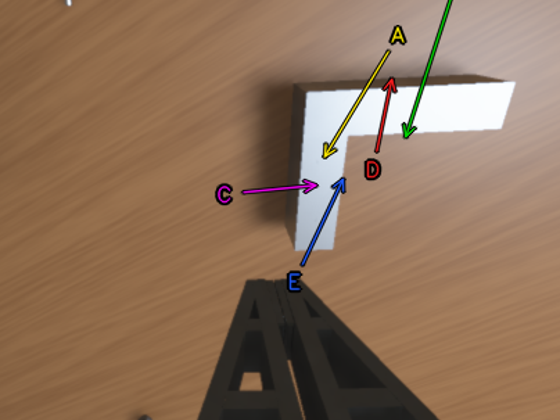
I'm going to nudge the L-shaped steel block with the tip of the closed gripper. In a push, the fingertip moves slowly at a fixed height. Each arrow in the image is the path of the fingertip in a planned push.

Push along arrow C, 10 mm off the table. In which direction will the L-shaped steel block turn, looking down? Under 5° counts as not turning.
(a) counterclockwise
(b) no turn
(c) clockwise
a
